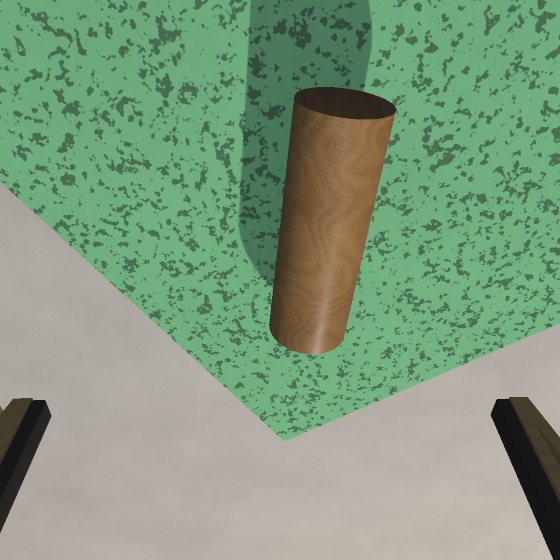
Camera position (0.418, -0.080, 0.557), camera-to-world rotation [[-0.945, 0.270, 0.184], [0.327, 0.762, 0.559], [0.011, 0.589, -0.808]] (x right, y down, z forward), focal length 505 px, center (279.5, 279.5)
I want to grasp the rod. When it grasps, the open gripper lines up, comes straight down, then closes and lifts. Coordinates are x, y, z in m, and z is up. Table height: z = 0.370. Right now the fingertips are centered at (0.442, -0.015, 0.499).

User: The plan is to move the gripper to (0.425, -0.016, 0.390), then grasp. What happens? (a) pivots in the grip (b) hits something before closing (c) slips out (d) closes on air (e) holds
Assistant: e

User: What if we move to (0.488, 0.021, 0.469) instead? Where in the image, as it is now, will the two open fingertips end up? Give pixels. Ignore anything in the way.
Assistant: (20, 441) and (297, 440)

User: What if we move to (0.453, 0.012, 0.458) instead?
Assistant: (124, 359) and (408, 358)

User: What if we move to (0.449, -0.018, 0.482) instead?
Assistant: (40, 340) and (425, 339)

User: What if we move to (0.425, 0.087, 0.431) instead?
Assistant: (300, 421) and (497, 420)

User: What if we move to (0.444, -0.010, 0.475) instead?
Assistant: (92, 337) and (445, 337)

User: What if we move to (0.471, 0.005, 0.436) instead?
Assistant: (78, 307) and (330, 307)

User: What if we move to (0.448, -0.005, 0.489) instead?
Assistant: (69, 407) and (450, 406)
